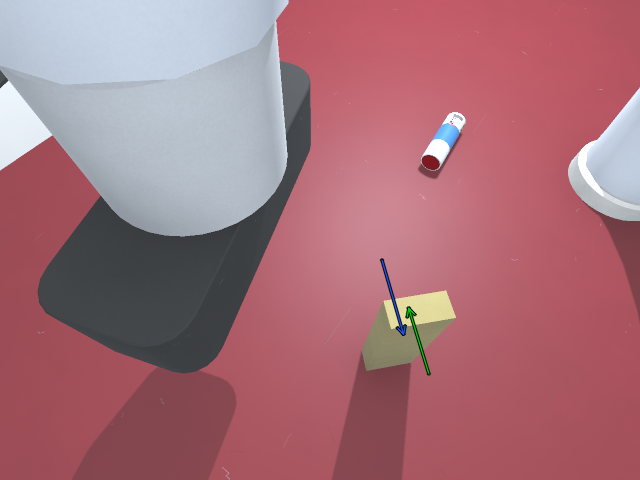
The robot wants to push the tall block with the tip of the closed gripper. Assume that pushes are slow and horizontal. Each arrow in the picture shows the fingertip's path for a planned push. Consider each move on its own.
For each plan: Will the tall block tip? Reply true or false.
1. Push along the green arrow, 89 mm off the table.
true
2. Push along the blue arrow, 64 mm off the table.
true
